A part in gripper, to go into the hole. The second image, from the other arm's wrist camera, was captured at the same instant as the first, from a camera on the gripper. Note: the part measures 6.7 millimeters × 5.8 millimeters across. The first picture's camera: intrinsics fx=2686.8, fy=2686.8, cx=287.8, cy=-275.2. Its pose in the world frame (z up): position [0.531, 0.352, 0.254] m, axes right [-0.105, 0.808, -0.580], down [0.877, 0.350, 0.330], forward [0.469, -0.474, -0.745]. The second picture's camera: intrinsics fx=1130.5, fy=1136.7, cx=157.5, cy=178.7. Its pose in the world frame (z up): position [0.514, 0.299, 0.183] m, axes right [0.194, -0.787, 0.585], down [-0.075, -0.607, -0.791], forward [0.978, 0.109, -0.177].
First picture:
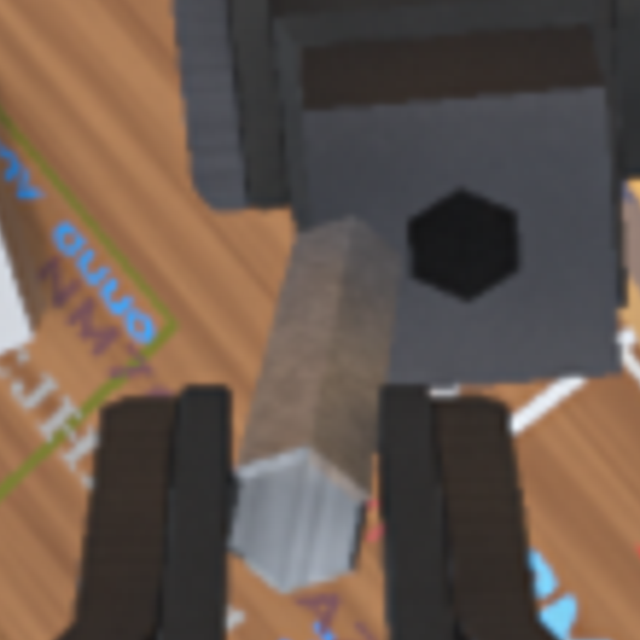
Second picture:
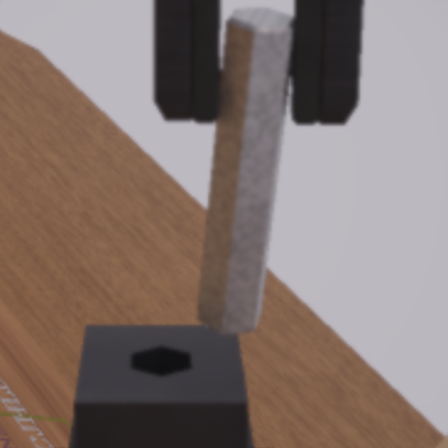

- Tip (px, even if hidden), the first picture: (343, 273)
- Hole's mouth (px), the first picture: (464, 245)
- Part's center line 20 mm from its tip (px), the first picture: (314, 421)
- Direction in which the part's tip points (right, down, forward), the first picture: [0.09, -0.14, 0.99]
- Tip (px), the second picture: (228, 319)
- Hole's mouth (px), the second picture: (161, 360)
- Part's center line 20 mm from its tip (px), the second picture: (249, 132)
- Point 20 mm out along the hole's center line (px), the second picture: (161, 170)
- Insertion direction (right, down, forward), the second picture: [0.00, 0.96, 0.29]
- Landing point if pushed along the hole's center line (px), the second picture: (227, 368)
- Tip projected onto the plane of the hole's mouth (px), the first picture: (341, 228)
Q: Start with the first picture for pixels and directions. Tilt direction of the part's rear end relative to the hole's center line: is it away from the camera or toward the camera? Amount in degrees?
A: 8° toward
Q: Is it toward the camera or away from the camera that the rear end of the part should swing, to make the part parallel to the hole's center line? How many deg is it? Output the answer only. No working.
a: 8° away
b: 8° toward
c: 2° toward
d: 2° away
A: a
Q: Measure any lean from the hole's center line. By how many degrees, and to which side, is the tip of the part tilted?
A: 4° to the right
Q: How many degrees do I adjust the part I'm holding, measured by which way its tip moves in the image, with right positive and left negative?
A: -4°
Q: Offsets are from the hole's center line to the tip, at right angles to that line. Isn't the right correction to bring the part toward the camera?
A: No
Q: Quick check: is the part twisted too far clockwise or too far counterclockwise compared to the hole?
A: clockwise
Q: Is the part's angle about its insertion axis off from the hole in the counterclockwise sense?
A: No.
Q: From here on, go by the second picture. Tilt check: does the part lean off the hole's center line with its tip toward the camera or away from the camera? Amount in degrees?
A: 8° away
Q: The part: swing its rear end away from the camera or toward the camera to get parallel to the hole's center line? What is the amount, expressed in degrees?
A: 8° away
